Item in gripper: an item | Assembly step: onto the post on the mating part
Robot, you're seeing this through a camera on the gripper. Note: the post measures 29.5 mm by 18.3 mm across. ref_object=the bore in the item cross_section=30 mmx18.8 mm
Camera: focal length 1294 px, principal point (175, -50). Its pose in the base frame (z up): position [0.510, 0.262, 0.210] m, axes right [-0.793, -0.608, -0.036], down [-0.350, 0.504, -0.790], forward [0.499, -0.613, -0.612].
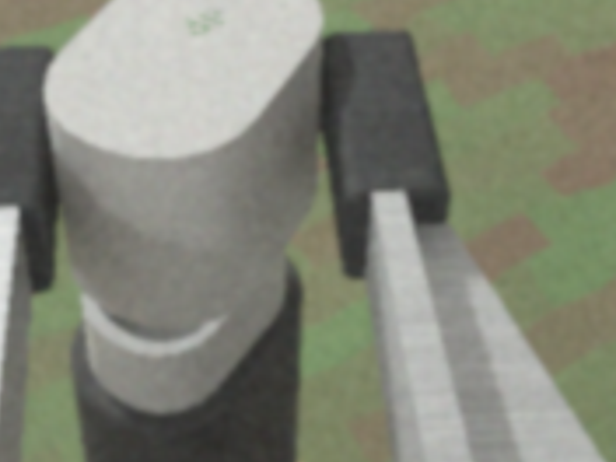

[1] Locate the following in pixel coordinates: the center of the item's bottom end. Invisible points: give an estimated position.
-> (196, 214)
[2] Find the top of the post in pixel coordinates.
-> (185, 259)
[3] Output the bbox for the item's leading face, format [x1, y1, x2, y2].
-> [70, 117, 317, 330]
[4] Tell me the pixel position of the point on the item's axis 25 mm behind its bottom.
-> (187, 51)
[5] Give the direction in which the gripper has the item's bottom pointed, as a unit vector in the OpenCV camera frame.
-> [0.05, 0.82, 0.57]
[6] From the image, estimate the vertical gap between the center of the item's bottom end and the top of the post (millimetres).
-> 12 mm
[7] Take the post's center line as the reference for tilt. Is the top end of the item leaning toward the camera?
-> No
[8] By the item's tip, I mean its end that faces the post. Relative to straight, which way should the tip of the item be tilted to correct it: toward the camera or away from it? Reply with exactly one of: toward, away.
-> away
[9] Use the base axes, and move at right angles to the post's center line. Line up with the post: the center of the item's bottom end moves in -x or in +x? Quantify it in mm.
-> +x, 3 mm
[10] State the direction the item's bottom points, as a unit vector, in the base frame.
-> [-0.04, 0.04, -1.00]
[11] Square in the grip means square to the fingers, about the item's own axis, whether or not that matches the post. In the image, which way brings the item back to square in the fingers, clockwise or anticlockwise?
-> anticlockwise
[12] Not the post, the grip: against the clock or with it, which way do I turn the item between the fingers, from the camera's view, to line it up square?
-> against
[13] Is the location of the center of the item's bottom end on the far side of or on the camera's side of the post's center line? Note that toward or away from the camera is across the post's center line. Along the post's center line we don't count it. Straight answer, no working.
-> Camera's side
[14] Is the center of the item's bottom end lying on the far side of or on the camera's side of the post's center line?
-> Camera's side
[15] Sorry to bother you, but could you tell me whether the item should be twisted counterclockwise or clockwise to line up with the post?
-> Clockwise
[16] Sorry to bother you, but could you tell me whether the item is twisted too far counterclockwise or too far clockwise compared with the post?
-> Counterclockwise
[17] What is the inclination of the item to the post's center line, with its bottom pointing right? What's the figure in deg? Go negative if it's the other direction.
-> 1
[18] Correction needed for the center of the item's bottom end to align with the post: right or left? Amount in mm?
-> Left, 2 mm
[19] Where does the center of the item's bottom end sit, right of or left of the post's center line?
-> Right
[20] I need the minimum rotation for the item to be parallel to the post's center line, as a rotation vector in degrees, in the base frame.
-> [-2, -2, 0]
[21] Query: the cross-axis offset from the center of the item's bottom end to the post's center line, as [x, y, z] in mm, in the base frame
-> [3.0, -1.2, 0.0]
